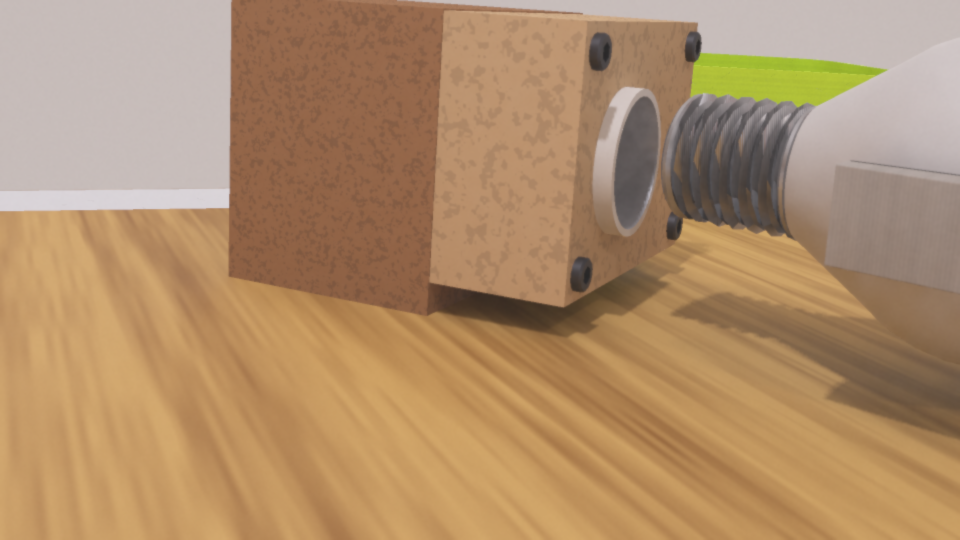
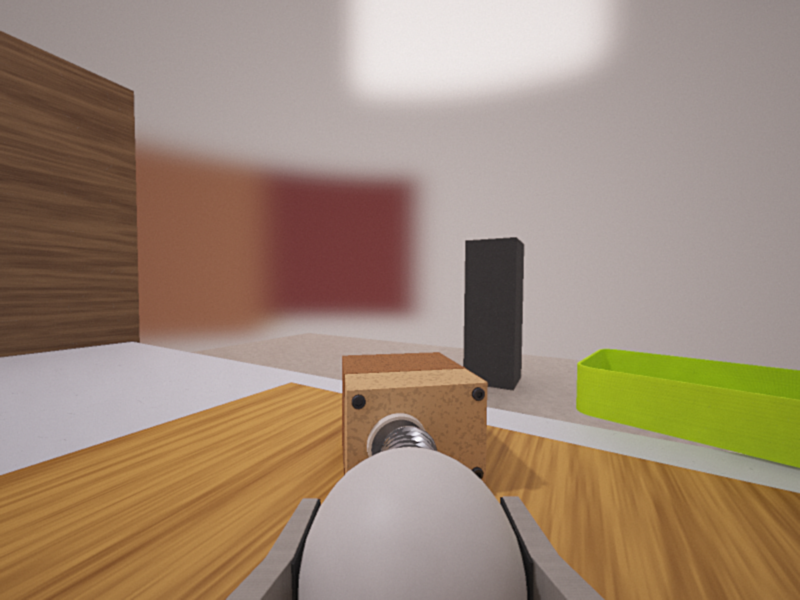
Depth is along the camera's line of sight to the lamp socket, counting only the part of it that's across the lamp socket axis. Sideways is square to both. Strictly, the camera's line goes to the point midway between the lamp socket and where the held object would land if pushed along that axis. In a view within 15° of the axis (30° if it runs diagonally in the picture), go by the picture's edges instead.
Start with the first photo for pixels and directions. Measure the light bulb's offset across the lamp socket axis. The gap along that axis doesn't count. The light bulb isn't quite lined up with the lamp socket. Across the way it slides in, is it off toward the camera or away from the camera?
away
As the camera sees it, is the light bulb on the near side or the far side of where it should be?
the far side
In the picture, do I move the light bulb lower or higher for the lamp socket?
Move it lower in the picture.
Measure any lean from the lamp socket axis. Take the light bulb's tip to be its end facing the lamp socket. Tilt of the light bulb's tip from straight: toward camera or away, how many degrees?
Away, 13°
